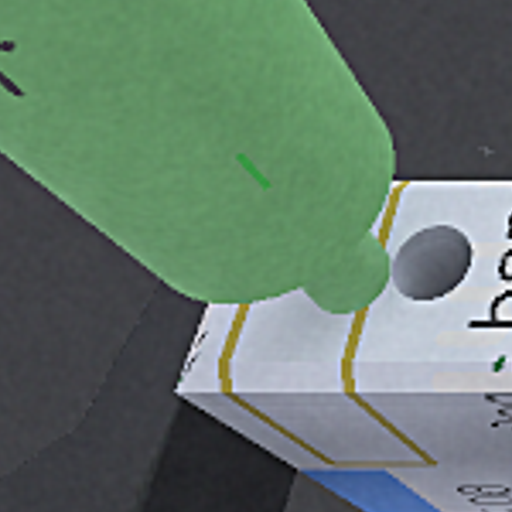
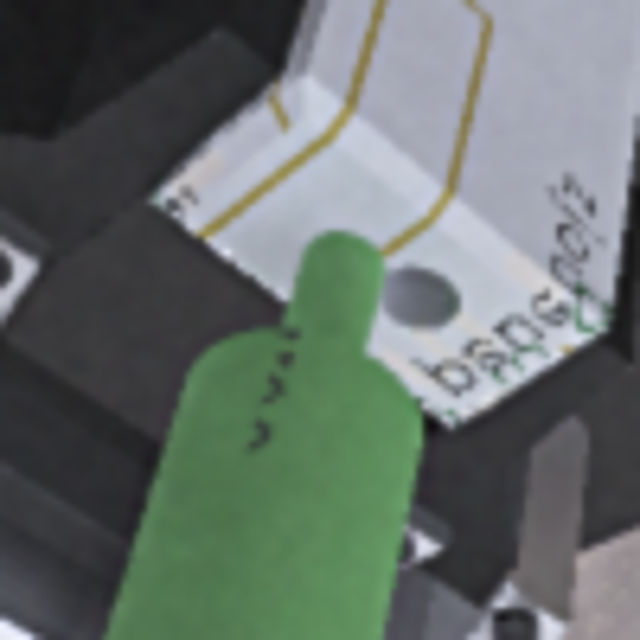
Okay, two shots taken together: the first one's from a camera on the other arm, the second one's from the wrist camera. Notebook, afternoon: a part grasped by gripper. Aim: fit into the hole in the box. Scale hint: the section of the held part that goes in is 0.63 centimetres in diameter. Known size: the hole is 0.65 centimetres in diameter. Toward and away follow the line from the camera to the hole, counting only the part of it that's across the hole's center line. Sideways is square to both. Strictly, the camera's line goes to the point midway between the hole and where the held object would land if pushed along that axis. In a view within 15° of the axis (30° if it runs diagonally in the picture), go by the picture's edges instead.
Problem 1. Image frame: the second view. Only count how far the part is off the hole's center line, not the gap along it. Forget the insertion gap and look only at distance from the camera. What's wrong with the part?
Too close to the camera.
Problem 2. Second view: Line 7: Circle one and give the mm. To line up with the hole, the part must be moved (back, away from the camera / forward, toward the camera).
Back, away from the camera, 2 mm
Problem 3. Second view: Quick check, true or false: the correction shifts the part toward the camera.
False
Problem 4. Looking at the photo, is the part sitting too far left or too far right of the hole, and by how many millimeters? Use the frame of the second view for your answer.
Too far left, 6 mm
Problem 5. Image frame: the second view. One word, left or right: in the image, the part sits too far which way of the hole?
left
